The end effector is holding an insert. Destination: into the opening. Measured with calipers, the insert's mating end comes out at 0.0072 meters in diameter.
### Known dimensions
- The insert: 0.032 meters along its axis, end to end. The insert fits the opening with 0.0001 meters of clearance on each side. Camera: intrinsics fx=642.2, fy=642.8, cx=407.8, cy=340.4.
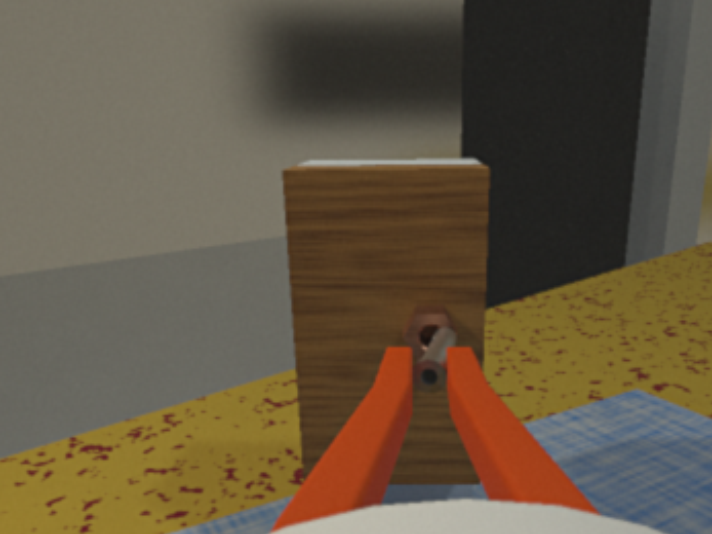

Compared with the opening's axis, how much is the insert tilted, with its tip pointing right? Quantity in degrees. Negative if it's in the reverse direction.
10.5

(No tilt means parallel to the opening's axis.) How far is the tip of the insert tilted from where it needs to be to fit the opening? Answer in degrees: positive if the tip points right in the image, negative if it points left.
+10.5°

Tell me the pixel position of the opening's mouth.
(430, 337)

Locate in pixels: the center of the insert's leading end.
(445, 338)

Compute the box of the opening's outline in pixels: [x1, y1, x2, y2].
[419, 326, 442, 348]

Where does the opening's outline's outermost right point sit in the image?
(442, 336)

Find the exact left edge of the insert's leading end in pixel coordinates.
(434, 339)

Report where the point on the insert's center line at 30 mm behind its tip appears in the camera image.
(429, 374)

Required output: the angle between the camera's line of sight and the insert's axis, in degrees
20.5°

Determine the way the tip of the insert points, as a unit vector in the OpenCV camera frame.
[0.19, -0.33, 0.93]

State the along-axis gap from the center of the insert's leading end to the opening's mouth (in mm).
2.1 mm

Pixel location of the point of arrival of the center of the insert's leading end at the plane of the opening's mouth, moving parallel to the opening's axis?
(445, 336)
